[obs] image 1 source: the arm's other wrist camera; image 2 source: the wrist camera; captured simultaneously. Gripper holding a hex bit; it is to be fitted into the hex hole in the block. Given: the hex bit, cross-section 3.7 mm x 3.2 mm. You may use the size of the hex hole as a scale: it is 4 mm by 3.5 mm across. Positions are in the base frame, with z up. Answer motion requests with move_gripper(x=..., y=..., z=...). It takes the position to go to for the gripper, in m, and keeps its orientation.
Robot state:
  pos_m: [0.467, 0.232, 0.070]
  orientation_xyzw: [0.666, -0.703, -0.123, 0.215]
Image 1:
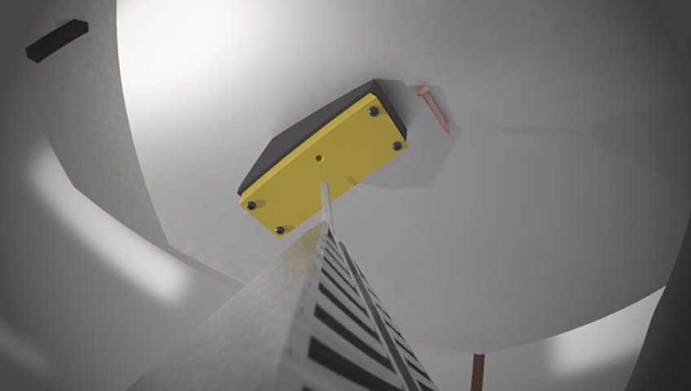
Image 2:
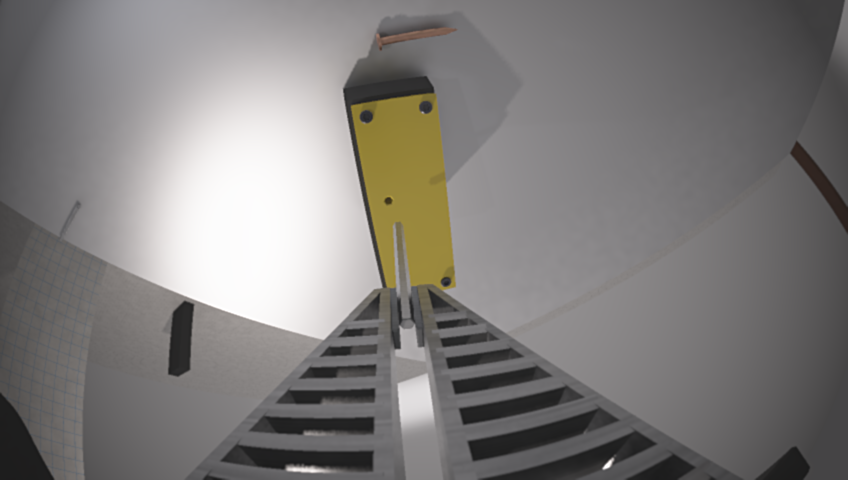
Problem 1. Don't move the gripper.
move_gripper(x=0.467, y=0.232, z=0.070)
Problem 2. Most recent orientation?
[0.666, -0.703, -0.123, 0.215]
